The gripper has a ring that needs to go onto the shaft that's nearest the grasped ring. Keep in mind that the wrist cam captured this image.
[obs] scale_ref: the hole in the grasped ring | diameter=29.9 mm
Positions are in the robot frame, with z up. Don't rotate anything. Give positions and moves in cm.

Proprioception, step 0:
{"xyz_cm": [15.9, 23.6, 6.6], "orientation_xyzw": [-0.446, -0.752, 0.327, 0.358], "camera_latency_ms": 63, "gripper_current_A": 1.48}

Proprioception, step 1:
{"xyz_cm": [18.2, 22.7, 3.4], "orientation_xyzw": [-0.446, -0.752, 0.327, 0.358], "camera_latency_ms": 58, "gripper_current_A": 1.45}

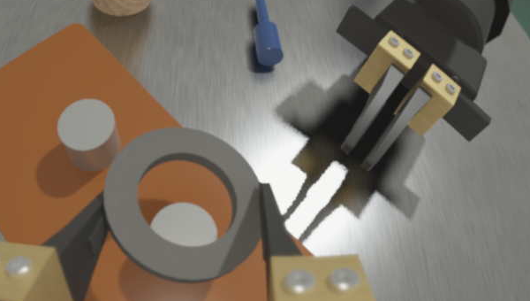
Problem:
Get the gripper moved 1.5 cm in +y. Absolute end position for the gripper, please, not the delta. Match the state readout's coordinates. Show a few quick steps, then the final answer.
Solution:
Now at [18.2, 22.7, 3.4]
Move by [0.0, 1.5, 0.0]
x: 18.2 + 0.0 = 18.2
y: 22.7 + 1.5 = 24.2
z: 3.4 + 0.0 = 3.4
Final answer: [18.2, 24.2, 3.4]
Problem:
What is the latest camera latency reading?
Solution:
58 ms
